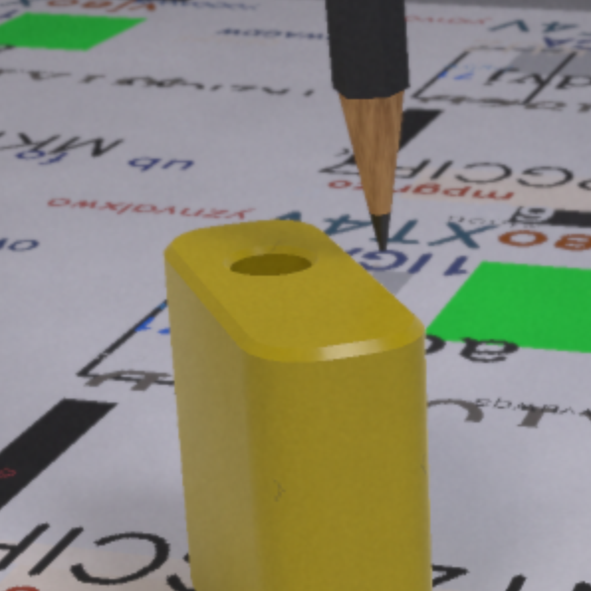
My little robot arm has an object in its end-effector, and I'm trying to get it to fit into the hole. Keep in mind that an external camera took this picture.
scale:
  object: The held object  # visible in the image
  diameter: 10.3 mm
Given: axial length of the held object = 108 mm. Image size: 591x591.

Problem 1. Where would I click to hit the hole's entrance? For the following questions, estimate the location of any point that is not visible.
(270, 260)
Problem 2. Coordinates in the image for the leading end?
(382, 249)
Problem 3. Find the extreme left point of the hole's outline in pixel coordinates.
(229, 261)
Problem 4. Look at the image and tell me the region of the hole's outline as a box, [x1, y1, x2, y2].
[229, 247, 311, 273]
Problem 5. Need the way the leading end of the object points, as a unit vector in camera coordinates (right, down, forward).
[0.03, 0.87, 0.49]
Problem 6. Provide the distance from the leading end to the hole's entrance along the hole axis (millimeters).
1.5 mm
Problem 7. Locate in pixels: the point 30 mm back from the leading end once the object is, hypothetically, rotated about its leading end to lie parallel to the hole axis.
(374, 30)
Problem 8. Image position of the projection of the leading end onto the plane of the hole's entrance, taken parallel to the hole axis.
(383, 260)
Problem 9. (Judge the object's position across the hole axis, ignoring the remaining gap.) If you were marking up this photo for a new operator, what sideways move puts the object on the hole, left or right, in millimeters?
Left, 15.4 mm
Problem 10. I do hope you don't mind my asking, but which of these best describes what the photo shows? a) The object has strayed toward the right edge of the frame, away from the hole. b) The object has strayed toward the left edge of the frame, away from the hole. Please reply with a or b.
a
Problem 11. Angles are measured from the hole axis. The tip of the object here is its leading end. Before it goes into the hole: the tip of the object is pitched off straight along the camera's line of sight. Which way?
Away from the lens
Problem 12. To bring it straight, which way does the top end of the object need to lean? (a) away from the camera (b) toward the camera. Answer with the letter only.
a
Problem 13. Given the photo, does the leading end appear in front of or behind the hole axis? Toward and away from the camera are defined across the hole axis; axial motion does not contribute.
In front
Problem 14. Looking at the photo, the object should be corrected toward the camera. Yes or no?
No
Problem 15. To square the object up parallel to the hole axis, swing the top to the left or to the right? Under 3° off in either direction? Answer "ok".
ok
